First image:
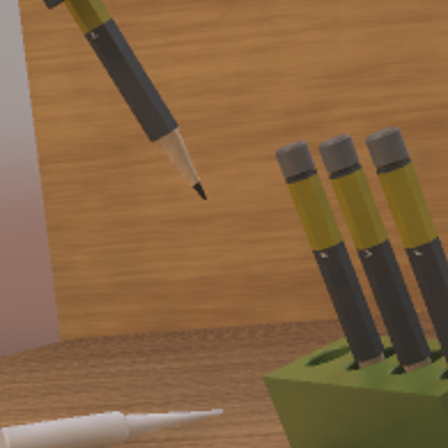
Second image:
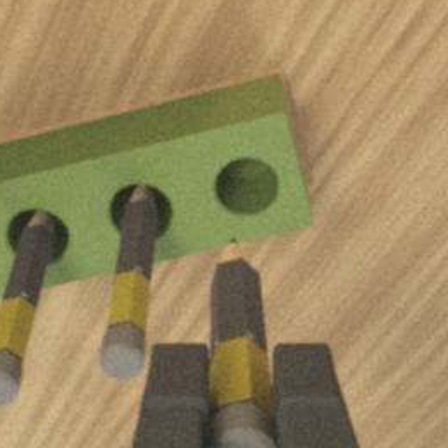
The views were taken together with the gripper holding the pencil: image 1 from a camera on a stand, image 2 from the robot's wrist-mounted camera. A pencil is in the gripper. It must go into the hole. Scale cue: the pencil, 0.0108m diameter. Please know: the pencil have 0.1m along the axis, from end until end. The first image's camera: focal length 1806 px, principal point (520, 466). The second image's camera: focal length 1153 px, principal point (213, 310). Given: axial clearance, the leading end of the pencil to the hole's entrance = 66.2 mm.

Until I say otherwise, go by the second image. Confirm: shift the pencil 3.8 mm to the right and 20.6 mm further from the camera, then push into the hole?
Not yet. Tilt the pencil's back end 10.1 degrees further from the camera, pivoting on its leading end. Then make that move, and slide it straight in.
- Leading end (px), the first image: (205, 199)
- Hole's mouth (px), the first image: (329, 355)
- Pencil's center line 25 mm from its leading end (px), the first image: (165, 134)
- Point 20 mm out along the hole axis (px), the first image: (308, 302)
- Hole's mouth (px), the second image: (246, 187)
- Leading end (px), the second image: (233, 240)
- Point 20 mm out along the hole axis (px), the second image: (247, 221)
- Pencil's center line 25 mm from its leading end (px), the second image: (235, 280)
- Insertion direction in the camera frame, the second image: [0.01, -0.55, 0.84]
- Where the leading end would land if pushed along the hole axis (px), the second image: (231, 122)
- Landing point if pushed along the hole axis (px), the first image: (277, 379)

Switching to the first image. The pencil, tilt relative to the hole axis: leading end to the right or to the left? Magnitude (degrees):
10.1 degrees right

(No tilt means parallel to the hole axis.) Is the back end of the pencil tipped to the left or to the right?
left
